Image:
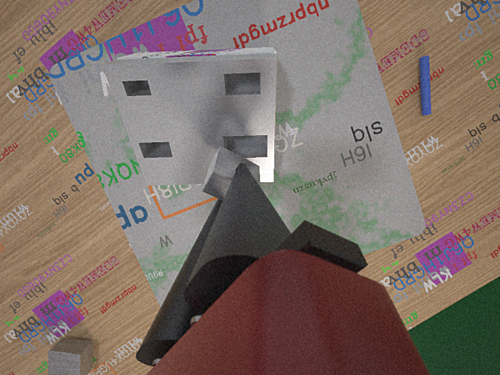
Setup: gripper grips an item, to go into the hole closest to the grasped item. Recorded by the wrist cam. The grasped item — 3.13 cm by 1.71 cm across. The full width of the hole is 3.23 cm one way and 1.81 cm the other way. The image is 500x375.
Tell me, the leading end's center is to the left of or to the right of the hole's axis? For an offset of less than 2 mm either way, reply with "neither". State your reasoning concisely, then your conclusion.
Leading end at [234, 164], hole at [245, 147]
Gap along the axis ≈ 12.6 mm
Pushed straight in, it lands at [235, 156]
Its miss has a component of 9.5 px left
Scale that way ≈ 1.33 px/mm
Offset = 9.5 / 1.33 = 7.1 mm
=> left
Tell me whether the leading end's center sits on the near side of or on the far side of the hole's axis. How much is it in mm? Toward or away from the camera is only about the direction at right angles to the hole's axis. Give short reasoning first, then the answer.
Leading end at [234, 164], hole at [245, 147]
Gap along the axis ≈ 12.6 mm
Pushed straight in, it lands at [235, 156]
Its miss has a component of 10.3 px to the far side
Scale that way ≈ 1.2 px/mm
Offset = 10.3 / 1.2 = 8.6 mm
=> 8.6 mm to the far side
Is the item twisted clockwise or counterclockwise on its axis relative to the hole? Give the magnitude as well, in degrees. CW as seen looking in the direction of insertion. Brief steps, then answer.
Across its leading end, its midline runs from [215, 155] to [252, 173]
Matched to the hole, that would run from [213, 165] to [255, 164]
So it's rolled about 32° clockwise
=> 32 degrees clockwise
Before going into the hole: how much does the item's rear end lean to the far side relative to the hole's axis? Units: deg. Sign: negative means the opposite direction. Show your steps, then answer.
If it were straight, the item would be seen about 30° from end-on
It's seen about 30° from end-on
Its rear end leans 30 - 30 = 0°
=> 0
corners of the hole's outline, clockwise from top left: [223, 136], [267, 134], [267, 157], [225, 158]
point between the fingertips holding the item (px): [232, 180]
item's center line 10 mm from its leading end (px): [233, 172]
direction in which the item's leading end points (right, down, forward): [0.01, -0.57, 0.82]
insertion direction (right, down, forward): [0.00, -0.58, 0.81]
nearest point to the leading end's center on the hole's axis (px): [245, 155]
